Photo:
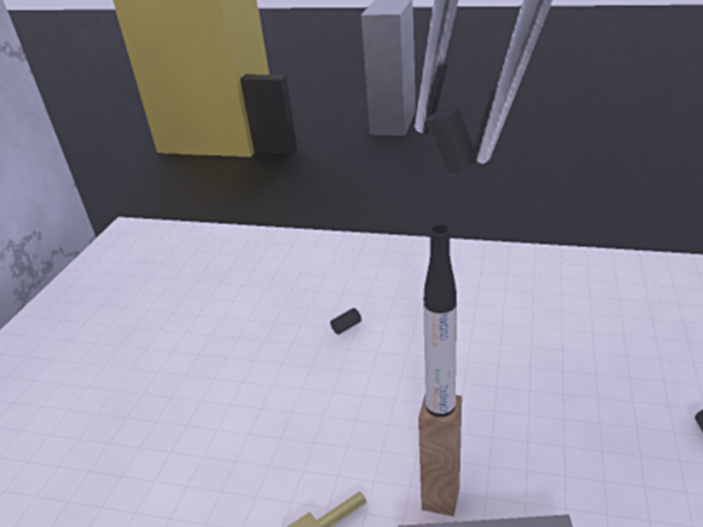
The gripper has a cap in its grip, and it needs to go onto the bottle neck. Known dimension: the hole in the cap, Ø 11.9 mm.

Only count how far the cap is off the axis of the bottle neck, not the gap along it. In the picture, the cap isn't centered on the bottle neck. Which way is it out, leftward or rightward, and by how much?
Rightward, 10.1 mm
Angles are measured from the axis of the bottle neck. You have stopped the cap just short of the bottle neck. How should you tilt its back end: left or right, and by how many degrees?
Right, 20°
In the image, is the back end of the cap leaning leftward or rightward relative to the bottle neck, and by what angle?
Leftward, 20°
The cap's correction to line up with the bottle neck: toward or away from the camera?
Toward
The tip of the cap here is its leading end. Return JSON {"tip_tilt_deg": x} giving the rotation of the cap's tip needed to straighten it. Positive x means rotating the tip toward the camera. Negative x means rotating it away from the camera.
{"tip_tilt_deg": -8}
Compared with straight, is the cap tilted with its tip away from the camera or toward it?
It's tilted with its tip toward the camera.
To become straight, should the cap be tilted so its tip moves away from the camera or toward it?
It should be tilted so its tip moves away from the camera.
